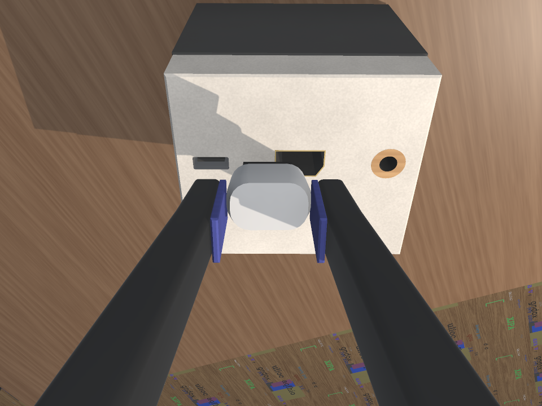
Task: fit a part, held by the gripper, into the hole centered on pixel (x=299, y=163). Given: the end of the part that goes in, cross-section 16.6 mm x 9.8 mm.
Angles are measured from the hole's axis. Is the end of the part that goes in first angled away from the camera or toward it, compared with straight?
away
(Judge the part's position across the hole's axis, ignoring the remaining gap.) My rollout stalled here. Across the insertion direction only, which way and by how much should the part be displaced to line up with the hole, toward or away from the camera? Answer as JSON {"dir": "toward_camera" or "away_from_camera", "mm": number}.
{"dir": "toward_camera", "mm": 1}
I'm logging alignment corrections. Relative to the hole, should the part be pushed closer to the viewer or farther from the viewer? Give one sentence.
It should be pushed closer to the viewer.
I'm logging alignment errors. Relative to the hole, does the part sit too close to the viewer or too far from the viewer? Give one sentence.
It sits too far from the viewer.
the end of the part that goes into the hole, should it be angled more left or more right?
right
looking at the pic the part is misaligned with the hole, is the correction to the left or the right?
to the right
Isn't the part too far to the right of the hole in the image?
No
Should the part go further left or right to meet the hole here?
right
